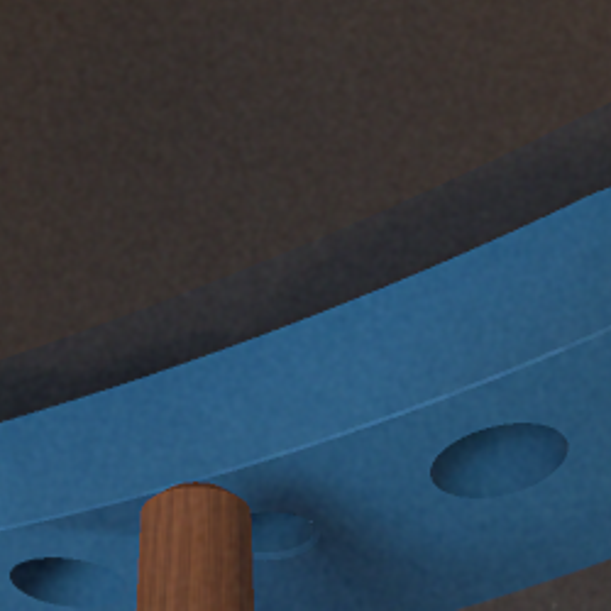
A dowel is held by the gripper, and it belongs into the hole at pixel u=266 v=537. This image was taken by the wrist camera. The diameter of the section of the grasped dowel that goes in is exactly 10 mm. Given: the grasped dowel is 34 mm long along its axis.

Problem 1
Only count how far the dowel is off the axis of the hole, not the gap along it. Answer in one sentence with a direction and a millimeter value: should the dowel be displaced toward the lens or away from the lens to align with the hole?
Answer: It should be displaced 21 mm away from the lens.
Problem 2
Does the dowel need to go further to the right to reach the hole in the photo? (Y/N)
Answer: Y
